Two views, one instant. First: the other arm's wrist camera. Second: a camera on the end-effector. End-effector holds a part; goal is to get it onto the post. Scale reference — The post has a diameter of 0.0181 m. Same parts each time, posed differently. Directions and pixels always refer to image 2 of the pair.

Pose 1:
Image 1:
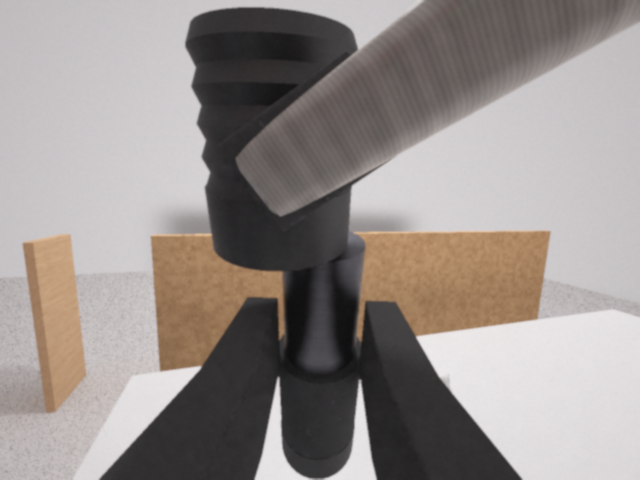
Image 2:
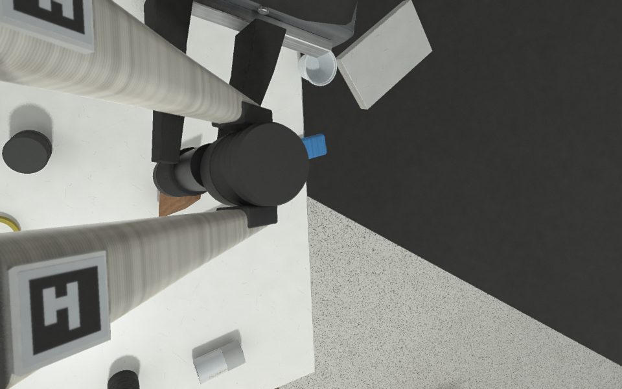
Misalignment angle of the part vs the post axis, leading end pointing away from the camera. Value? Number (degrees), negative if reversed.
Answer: 0
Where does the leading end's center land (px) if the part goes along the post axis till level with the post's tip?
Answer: (235, 170)
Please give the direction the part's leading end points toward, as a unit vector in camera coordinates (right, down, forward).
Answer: [-0.51, 0.02, 0.86]

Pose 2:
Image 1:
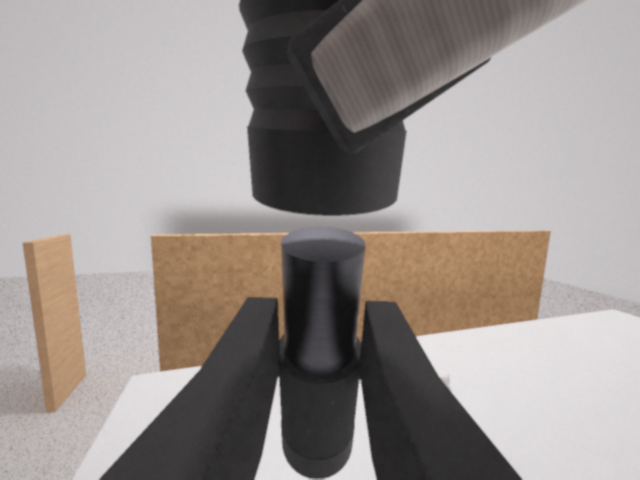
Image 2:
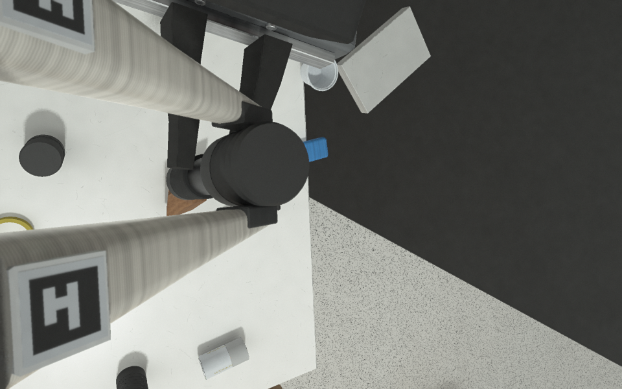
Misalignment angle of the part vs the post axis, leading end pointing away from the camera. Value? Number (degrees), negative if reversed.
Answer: 0
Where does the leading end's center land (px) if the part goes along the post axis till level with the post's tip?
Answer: (226, 172)
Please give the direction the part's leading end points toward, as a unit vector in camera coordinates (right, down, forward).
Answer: [-0.51, 0.02, 0.86]
